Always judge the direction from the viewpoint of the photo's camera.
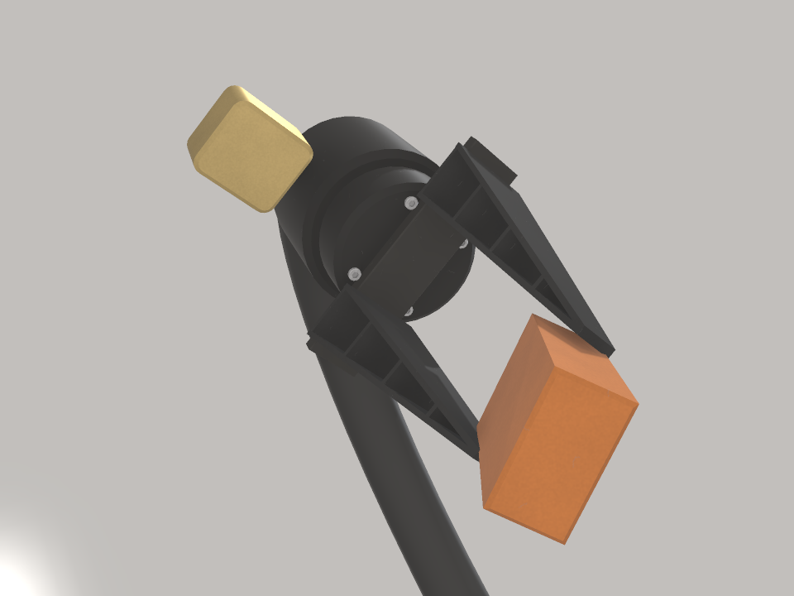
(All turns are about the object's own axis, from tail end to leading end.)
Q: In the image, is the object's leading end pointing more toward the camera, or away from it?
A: Toward
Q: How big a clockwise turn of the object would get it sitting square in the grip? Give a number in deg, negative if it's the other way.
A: 14
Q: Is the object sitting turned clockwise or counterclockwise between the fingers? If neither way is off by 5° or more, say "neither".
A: Counterclockwise
